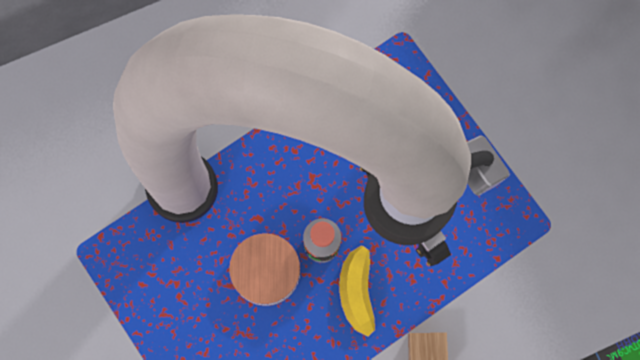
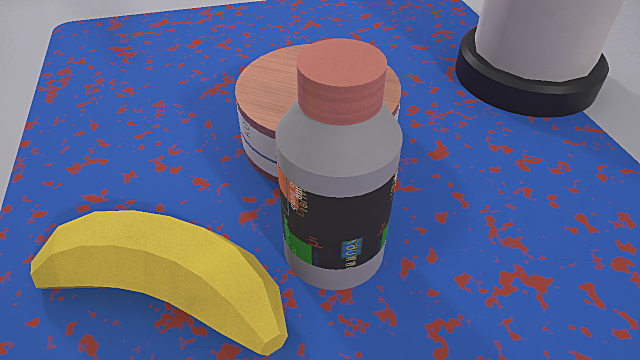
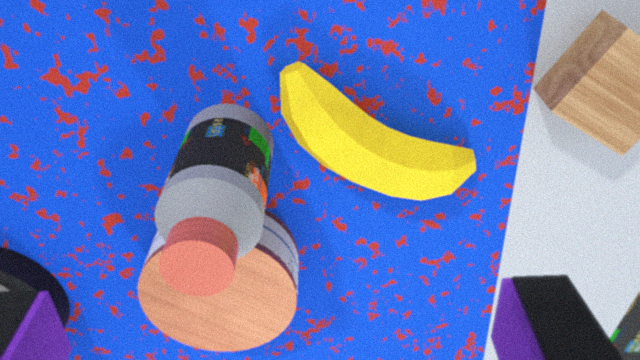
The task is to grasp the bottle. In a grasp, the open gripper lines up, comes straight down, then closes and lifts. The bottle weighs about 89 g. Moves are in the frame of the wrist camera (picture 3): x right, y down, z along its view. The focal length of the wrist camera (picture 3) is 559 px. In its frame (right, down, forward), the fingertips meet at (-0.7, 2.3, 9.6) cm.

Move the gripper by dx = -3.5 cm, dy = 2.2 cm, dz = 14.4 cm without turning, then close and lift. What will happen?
The fingers miss it, and close on air.

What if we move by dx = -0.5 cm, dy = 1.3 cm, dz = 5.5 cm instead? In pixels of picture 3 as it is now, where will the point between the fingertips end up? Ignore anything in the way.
(273, 313)

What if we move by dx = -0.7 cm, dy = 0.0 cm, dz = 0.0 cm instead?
(235, 313)
